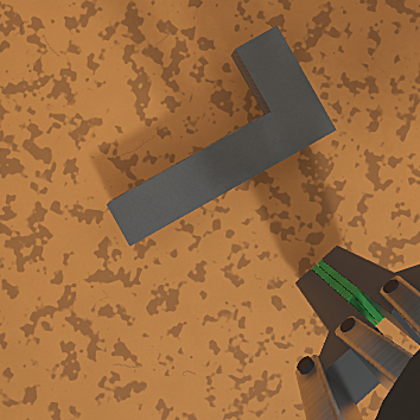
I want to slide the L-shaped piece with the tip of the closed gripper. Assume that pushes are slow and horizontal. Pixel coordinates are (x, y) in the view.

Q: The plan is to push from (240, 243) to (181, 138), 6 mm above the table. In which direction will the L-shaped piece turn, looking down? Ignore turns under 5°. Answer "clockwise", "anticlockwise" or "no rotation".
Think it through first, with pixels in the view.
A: In the view, it goes mostly up.
The center of mass is at (231, 143).
The push's line passes left of the center of mass.
Pushing up, left of the center of mass, turns it clockwise.
Answer: clockwise
